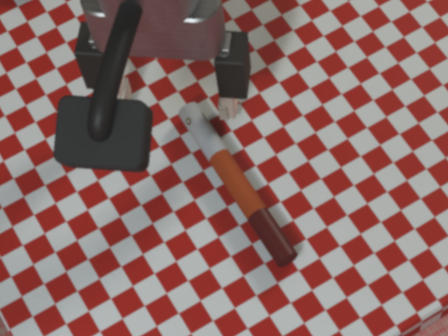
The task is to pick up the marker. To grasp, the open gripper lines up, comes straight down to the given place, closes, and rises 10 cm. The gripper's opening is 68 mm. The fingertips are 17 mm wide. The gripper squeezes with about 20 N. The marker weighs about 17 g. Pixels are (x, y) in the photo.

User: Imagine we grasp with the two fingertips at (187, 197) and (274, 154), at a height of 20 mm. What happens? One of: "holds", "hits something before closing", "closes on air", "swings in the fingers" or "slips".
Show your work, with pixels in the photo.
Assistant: Way in: clear.
Between the pads: nothing. They close 4 mm short of it.
Answer: closes on air
